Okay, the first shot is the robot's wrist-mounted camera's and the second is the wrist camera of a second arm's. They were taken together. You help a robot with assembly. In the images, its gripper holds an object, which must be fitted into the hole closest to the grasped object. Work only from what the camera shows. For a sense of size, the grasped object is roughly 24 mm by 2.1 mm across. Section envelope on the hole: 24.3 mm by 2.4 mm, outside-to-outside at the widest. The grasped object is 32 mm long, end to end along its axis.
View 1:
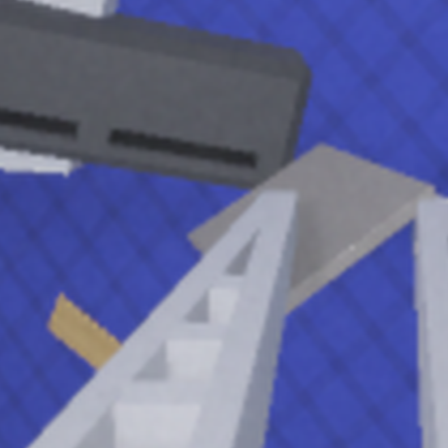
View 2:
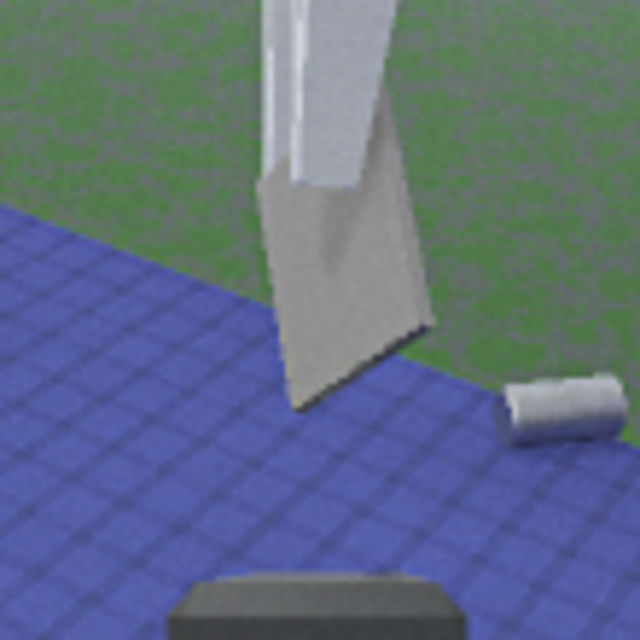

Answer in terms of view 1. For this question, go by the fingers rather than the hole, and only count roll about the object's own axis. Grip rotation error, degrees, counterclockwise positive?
+29°
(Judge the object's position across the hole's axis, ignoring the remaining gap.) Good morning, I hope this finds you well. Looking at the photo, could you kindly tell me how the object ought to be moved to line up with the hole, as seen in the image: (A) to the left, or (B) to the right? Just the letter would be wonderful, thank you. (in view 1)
A
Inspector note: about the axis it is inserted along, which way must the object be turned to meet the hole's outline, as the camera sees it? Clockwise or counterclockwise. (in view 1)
clockwise
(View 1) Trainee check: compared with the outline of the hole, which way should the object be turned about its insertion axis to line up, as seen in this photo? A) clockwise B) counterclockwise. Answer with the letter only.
A
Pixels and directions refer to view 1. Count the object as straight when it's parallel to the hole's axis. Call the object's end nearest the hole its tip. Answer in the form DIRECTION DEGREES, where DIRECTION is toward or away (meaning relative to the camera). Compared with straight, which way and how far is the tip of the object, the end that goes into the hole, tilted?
away 2
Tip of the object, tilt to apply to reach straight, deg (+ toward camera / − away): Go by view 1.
2°
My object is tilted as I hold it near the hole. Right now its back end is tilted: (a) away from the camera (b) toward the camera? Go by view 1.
b
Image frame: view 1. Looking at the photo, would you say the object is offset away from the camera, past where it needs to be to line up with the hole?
Yes
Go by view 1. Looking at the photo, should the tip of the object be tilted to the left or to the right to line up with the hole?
To the right.
